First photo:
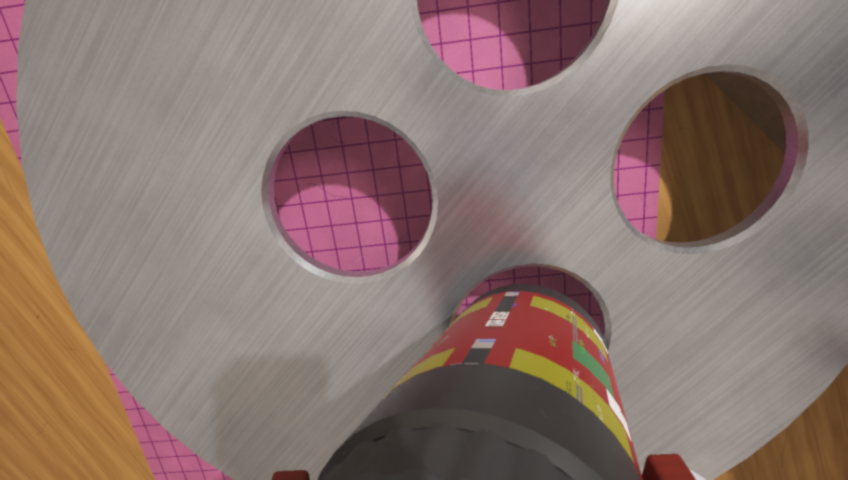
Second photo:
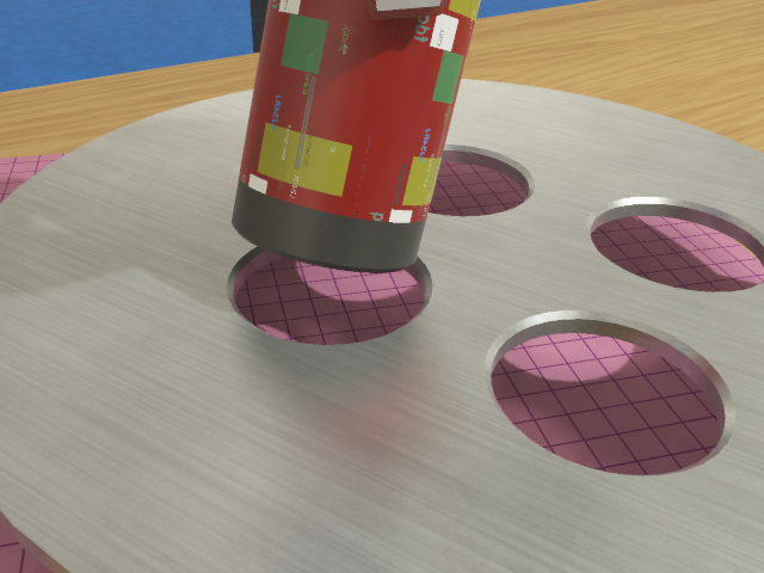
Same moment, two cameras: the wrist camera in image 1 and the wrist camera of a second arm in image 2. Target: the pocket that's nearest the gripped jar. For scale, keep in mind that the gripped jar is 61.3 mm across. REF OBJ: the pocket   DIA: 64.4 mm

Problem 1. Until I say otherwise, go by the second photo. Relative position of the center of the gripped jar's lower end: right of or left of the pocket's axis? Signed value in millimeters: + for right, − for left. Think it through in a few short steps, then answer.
Leading end at (324, 243), pocket at (330, 280)
Gap along the axis ≈ 12.5 mm
Pushed straight in, it lands at (324, 275)
Its miss has a component of 5.7 px left
Scale that way ≈ 2.98 px/mm
Offset = 5.7 / 2.98 = 1.9 mm
=> -1.9

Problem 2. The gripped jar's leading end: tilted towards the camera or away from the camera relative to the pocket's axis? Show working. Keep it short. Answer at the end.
If it were straight, the gripped jar would be seen about 59° from end-on
It's seen about 76° from end-on
Its rear end leans 76 - 59 = 17° away from the camera, so its leading end points towards the camera
=> towards

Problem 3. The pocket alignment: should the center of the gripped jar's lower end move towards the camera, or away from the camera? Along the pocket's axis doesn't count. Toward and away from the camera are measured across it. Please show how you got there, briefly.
The second photo: leading end at (324, 243), pocket at (330, 280)
The first photo: leading end at (525, 358), pocket at (528, 338)
Let g be the gap along the axis, d the offset away from the second photo's camera, and s the offset to the right in the second photo
s ≈ -1.9 mm
In the second photo it looks 12.2 mm out along the axis: 0.83 g + 0.56 d = 12.2
In the first photo it looks -3.8 mm across the axis (right is positive): -0.91 d + 0.41 s = -3.8
Solving: g = 12.5 mm, d = 3.3 mm
=> towards

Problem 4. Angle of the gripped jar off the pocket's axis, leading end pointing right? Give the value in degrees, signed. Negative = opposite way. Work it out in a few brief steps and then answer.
Leading end at (324, 243)
50 mm back along its center line: (356, 89)
If it were straight, that would be at (321, 95)
The difference has a component of 35.7 px right
At about 3.35 px/mm, that's 35.7 / 3.35 = 10.7 mm
Its rear end leans asin(10.7 / 50) = 12° that way, so its leading end points left
=> -12
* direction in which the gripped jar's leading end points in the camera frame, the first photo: [0.31, -0.09, 0.95]
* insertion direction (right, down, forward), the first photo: [0.04, -0.33, 0.94]
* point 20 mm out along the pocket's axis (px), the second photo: (329, 228)
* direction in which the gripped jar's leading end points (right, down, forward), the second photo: [-0.22, 0.93, 0.28]
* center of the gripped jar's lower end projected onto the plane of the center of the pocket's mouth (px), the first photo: (520, 341)

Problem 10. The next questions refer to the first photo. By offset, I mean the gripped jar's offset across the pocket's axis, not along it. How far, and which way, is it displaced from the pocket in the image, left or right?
3.8 mm left

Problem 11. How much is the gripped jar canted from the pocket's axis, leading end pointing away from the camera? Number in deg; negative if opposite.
18

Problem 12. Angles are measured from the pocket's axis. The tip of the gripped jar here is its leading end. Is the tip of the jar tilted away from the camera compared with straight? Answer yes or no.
yes
